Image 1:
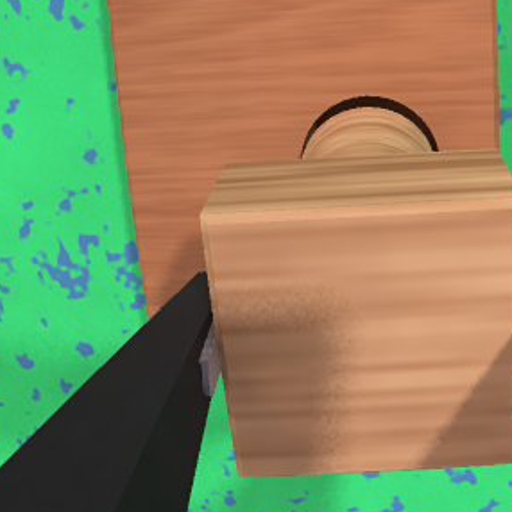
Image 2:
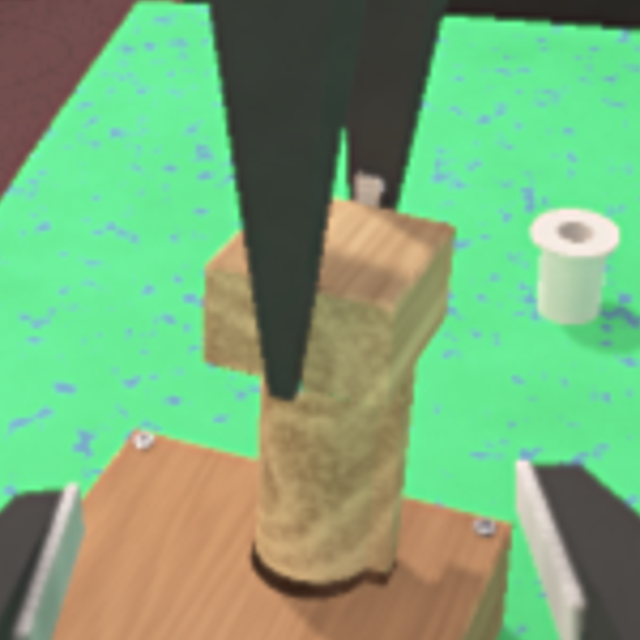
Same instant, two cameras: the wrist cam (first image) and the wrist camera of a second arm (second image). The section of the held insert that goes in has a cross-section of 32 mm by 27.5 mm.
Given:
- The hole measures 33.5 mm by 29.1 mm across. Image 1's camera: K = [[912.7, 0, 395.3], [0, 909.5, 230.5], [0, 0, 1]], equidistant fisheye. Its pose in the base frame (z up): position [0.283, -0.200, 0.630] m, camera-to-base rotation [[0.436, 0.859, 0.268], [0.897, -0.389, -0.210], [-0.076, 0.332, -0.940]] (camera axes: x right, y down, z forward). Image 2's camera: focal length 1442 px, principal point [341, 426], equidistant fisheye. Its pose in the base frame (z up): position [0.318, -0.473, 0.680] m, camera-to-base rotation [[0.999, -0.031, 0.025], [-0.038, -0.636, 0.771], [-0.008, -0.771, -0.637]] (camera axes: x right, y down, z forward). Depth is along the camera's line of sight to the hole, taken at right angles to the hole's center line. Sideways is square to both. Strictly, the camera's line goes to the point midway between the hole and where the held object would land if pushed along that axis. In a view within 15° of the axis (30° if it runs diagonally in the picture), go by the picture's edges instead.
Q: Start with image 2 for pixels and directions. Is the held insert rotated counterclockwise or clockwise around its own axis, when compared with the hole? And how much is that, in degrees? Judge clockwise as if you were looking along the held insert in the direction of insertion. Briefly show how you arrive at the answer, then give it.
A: Across its tip, its midline runs from [251, 523] to [382, 561]
Matched to the hole, that would run from [251, 523] to [382, 561]
So it's rolled about 0°
So: 0°
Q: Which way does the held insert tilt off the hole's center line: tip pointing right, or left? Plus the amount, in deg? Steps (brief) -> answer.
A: Tip at [316, 542]
50 mm back along its center line: [327, 354]
If it were straight, that would be at [311, 365]
The difference has a component of 16.7 px right
At about 4.88 px/mm, that's 16.7 / 4.88 = 3.4 mm
Its rear end leans asin(3.4 / 50) = 4° that way, so its tip points left
So: 4° left
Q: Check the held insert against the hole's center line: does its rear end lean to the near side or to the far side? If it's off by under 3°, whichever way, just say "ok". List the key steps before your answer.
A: Tip at [316, 542]
50 mm back along its center line: [327, 354]
If it were straight, that would be at [311, 365]
The difference has a component of 12.4 px to the far side
At about 2.93 px/mm, that's 12.4 / 2.93 = 4.2 mm
Its rear end leans asin(4.2 / 50) = 5° that way, so its tip points to the near side
So: far side
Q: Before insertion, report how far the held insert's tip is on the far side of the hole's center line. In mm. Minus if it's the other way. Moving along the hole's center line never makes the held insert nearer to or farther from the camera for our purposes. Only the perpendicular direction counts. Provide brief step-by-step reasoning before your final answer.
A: Image 2: tip at [316, 542], hole at [313, 554]
Image 1: tip at [368, 173], hole at [370, 164]
Let g be the gap along the axis, d the offset away from image 2's camera, and s the offset to the right in image 2
s ≈ 0.7 mm
In image 2 it looks 2.6 mm out along the axis: 0.71 g + 0.7 d = 2.6
In image 1 it looks 1.8 mm out along the axis: 0.28 g - 0.7 d + 0.66 s = 1.8
Solving: g = 4.0 mm, d = -0.3 mm
So: -0.3
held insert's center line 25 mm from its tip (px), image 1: [368, 214]
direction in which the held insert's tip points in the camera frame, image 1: [-0.03, -0.36, 0.93]
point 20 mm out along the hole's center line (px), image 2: [311, 489]
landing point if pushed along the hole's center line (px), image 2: [316, 554]
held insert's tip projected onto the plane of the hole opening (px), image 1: [370, 167]
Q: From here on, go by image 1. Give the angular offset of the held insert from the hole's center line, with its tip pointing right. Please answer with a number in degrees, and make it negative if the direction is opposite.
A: -6
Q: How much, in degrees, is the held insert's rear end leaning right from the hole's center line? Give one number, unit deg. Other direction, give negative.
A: 6
